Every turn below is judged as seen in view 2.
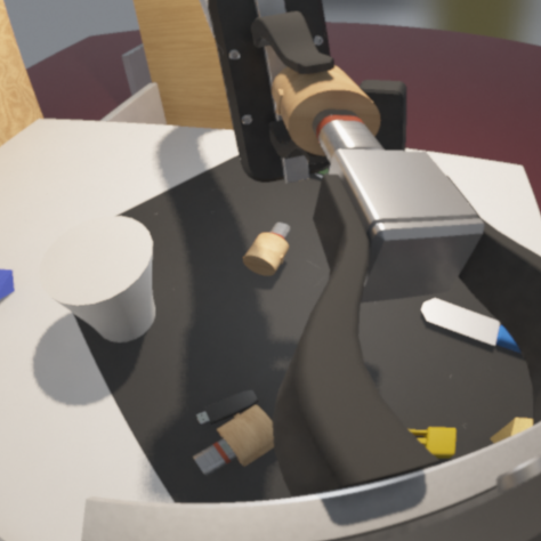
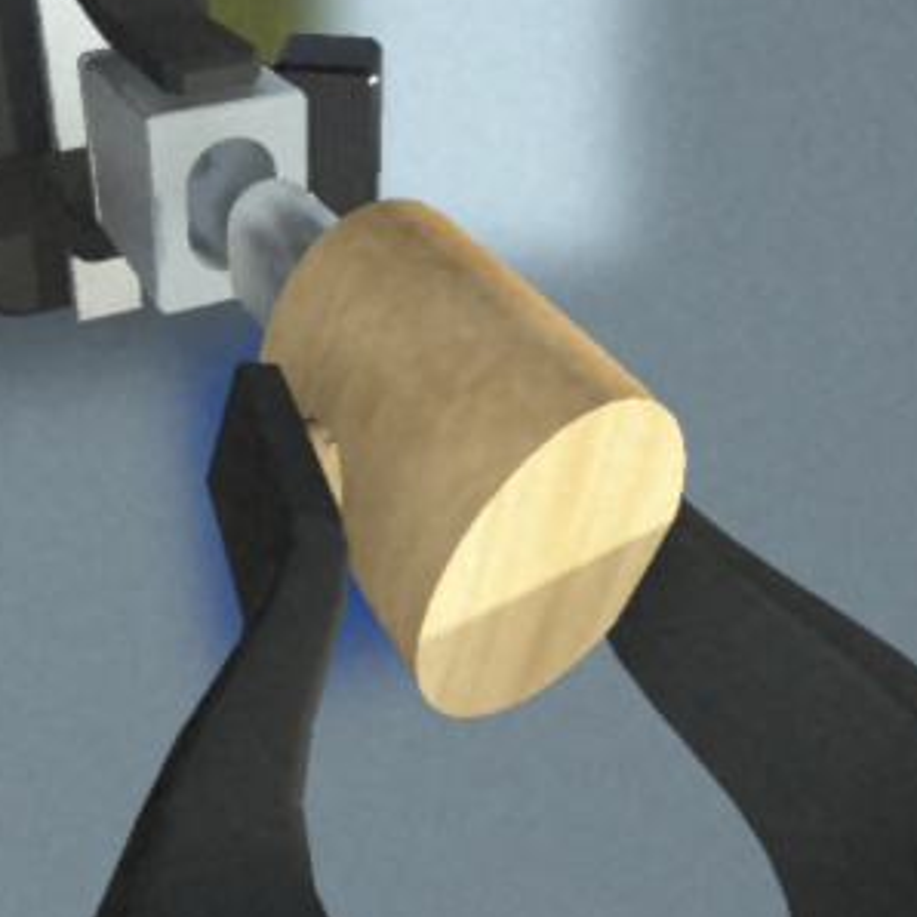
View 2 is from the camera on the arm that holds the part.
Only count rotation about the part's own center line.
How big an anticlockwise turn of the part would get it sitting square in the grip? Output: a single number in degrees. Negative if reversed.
-12.5
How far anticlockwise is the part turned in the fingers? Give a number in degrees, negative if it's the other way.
12.5
